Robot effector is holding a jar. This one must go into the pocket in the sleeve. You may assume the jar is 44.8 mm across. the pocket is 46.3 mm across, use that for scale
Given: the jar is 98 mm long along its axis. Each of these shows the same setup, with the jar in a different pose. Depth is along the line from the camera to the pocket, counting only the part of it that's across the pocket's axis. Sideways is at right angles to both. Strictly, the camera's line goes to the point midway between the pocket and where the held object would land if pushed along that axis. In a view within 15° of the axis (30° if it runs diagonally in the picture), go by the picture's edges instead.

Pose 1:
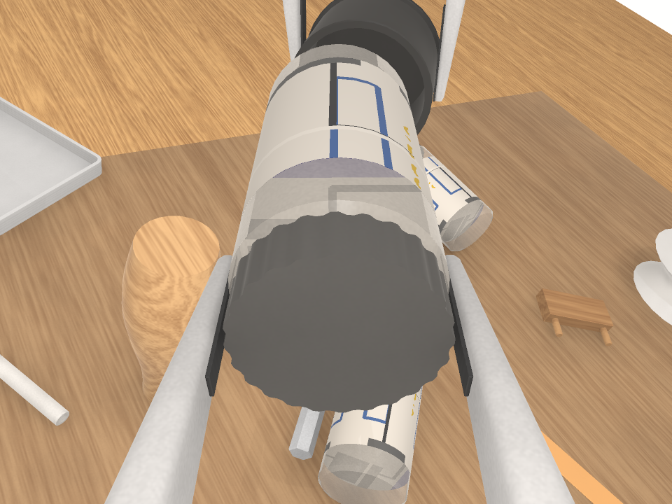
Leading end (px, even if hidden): (338, 112)
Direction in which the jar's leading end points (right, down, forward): [0.00, -0.63, 0.78]
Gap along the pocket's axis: 22.6 mm

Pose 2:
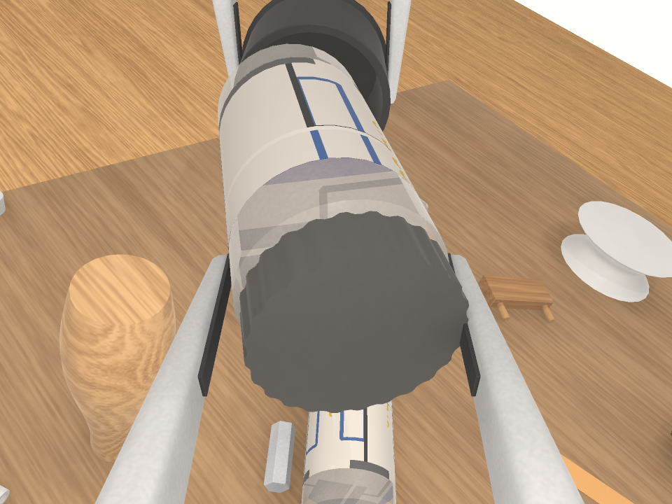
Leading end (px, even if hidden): (289, 112)
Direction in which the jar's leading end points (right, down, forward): [-0.20, -0.62, 0.76]
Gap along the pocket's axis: 6.7 mm

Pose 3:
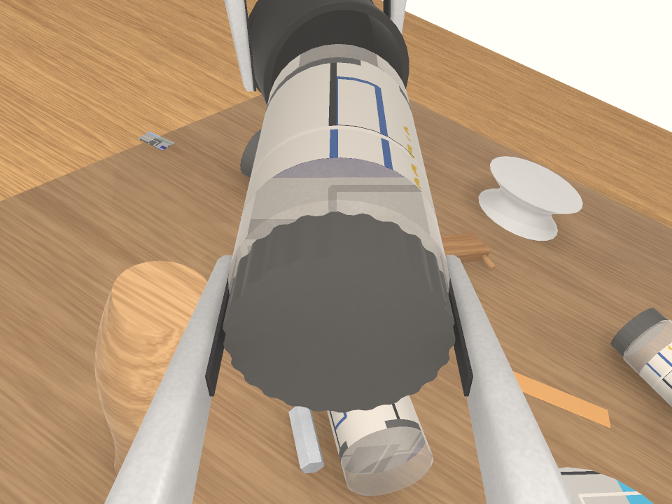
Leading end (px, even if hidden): (338, 112)
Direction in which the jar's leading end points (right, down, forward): [0.00, -0.63, 0.78]
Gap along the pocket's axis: 16.7 mm

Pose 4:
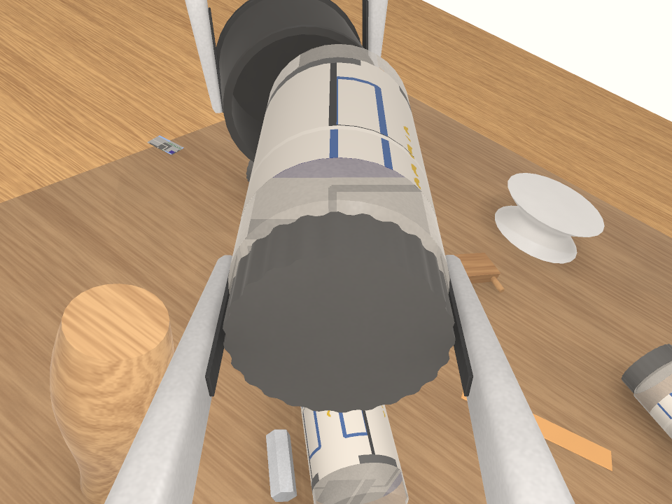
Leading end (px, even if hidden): (338, 112)
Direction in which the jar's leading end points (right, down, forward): [0.00, -0.63, 0.78]
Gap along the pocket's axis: 4.2 mm

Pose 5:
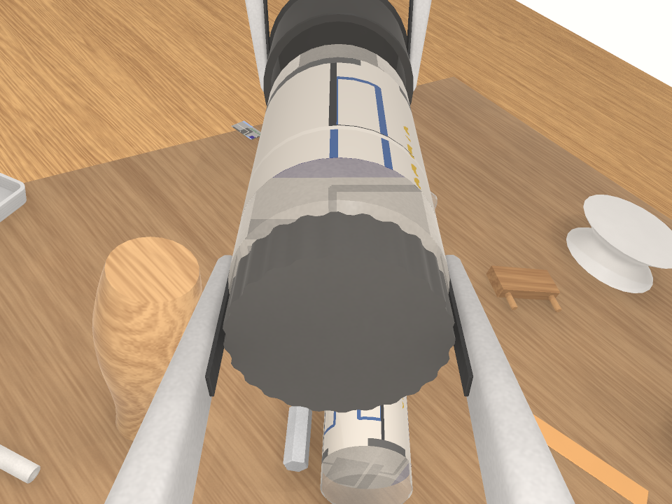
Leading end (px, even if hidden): (338, 112)
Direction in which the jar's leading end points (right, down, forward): [0.00, -0.63, 0.78]
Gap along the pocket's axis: 16.8 mm

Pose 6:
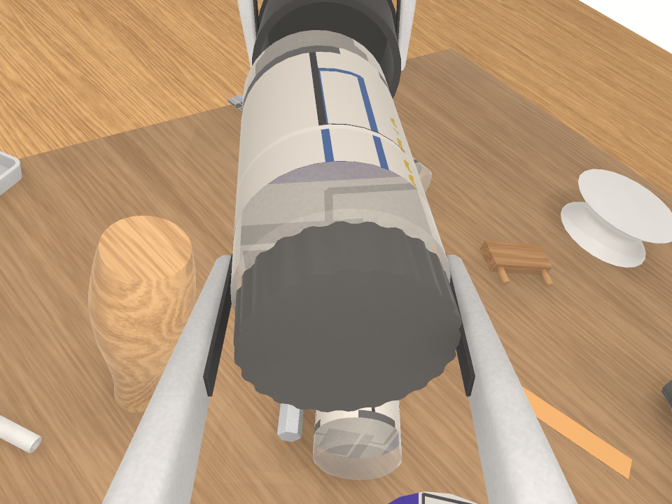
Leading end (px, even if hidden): (315, 99)
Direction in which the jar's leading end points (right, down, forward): [-0.09, -0.68, 0.73]
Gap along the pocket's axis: 22.7 mm
